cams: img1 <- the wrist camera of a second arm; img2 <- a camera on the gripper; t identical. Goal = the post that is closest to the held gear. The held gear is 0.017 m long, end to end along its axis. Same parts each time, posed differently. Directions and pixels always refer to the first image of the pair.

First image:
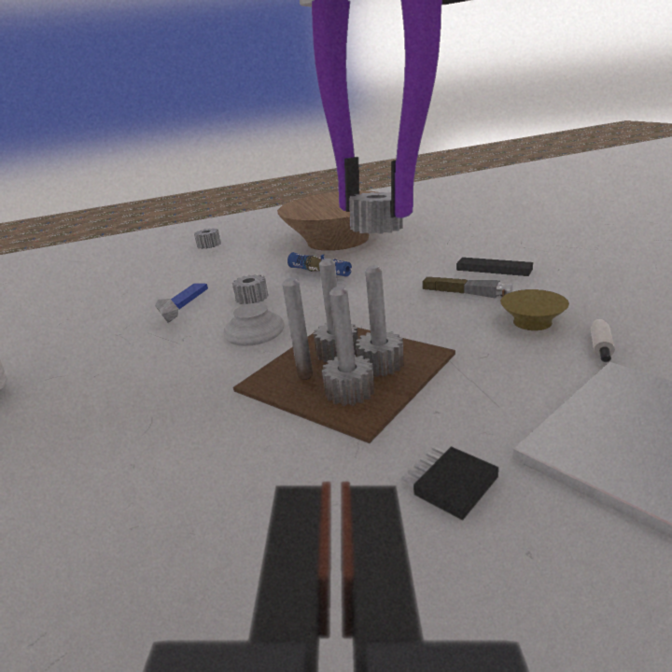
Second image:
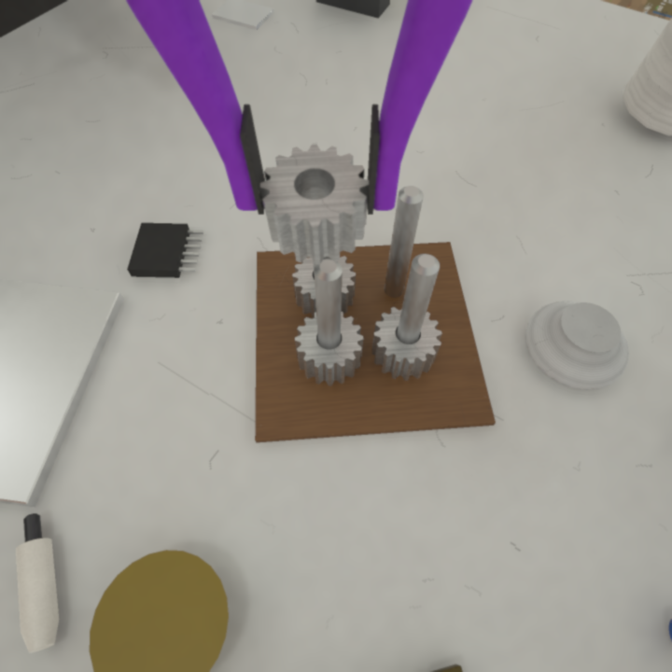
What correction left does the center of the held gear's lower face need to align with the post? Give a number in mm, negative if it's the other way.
+3.6

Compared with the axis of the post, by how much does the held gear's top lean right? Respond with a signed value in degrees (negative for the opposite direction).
+4

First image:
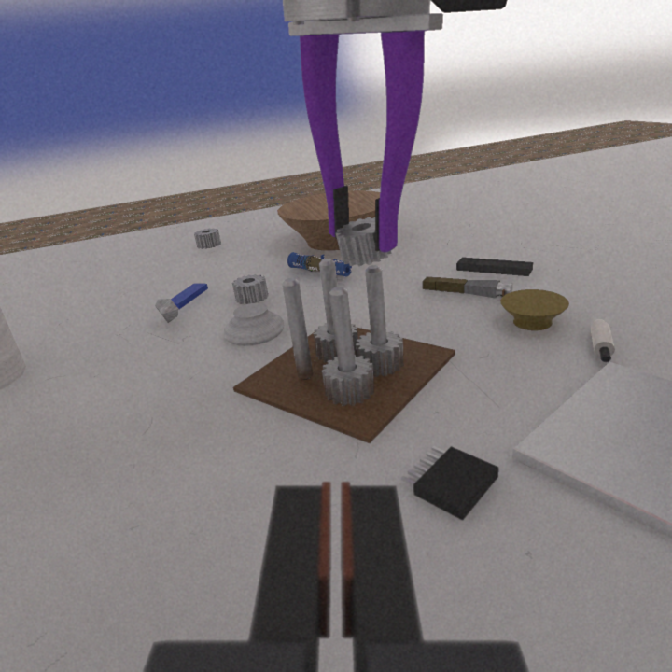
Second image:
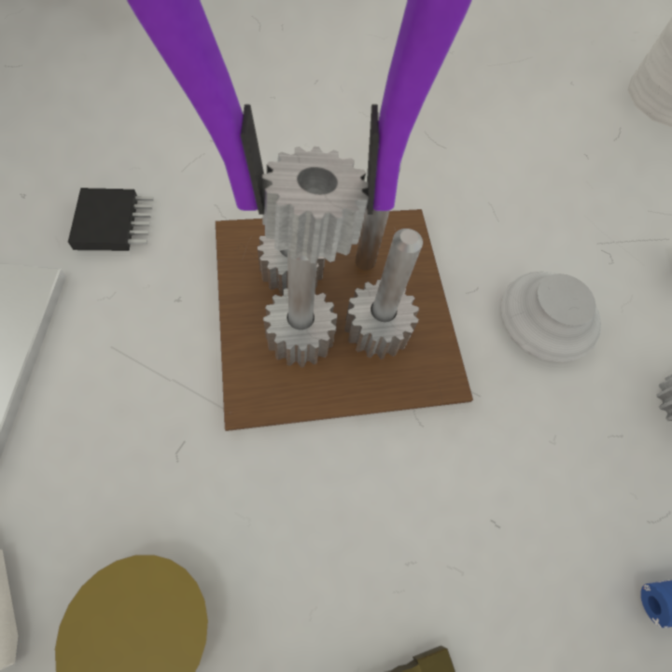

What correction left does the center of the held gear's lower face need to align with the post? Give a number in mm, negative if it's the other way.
-2.8

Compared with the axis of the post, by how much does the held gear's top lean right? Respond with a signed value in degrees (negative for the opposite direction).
-7
